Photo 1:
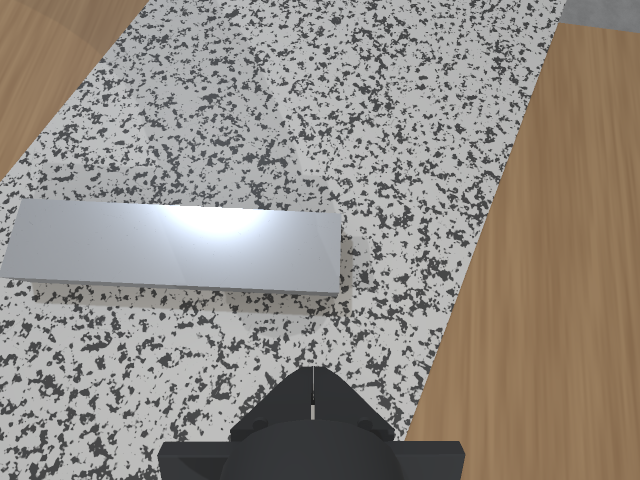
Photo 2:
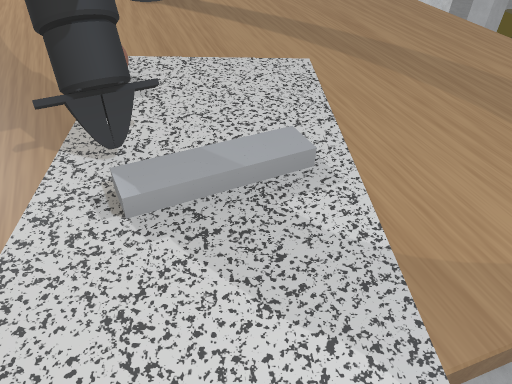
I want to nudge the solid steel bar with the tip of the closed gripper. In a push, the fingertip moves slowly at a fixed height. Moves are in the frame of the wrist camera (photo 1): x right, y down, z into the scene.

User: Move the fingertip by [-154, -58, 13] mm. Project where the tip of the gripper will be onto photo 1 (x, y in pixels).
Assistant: [26, 250]

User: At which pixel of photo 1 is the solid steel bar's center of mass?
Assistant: [183, 248]

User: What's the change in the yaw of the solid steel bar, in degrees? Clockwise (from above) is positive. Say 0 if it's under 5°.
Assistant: 8

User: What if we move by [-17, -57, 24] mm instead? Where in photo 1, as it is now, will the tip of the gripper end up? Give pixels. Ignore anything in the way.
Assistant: [283, 252]

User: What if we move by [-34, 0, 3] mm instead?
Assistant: [245, 366]

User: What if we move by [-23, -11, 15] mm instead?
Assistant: [271, 337]

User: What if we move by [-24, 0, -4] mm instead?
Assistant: [263, 372]

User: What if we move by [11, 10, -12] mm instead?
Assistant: [336, 402]
